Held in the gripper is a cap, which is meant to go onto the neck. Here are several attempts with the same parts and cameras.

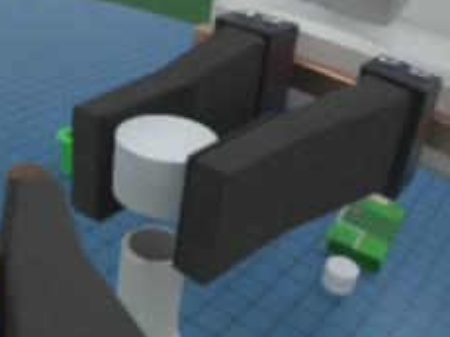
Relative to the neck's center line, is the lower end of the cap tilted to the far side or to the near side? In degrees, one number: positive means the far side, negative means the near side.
0

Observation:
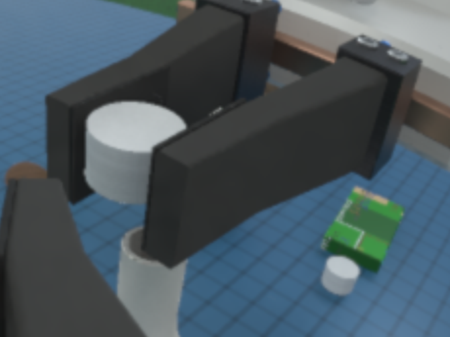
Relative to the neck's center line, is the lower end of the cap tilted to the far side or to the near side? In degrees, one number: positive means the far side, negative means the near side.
4

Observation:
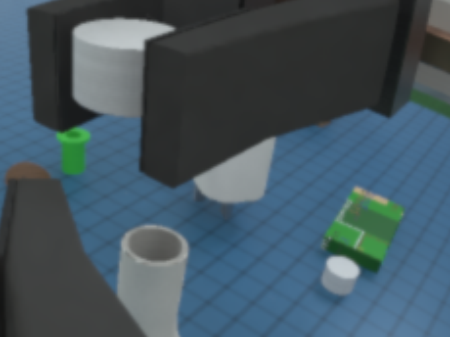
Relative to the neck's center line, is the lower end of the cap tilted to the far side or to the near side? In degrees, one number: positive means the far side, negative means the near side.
-1

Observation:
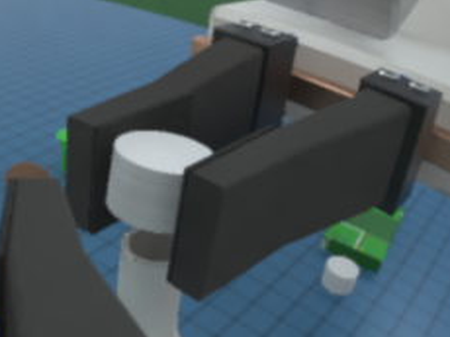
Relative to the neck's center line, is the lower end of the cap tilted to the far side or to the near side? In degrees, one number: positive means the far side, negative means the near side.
-5

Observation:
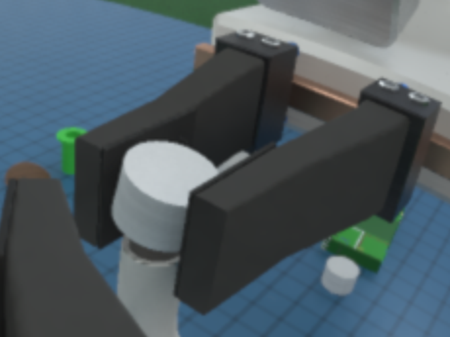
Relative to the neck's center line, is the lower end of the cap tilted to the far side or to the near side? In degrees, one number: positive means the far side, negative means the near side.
7

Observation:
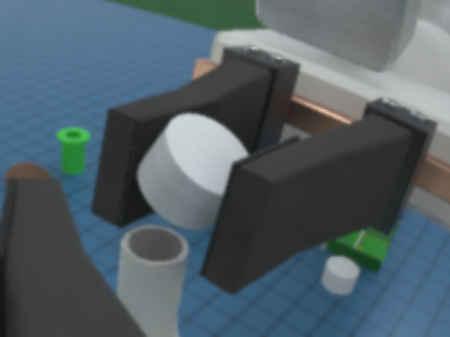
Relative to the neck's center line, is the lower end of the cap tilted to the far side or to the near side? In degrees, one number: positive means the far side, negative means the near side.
16

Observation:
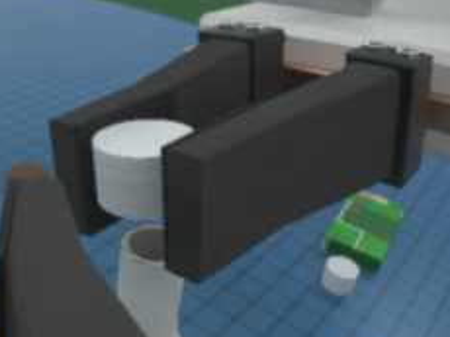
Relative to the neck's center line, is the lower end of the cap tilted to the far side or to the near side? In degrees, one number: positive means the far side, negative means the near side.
-5
